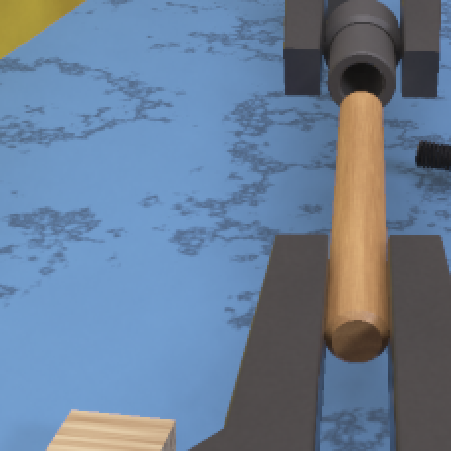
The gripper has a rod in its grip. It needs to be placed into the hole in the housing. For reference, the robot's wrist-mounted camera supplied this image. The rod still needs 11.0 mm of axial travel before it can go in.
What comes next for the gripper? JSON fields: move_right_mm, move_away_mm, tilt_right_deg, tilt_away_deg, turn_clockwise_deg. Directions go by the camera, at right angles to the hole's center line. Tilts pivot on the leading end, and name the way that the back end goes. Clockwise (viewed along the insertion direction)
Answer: {"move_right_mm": 0.0, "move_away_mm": -0.1, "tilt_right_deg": 0, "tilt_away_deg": 0, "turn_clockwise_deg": 0}
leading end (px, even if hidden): (361, 109)
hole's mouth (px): (361, 84)
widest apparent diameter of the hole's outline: 43 px
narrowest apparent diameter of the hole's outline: 39 px
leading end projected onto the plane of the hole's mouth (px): (361, 84)
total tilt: 0 deg
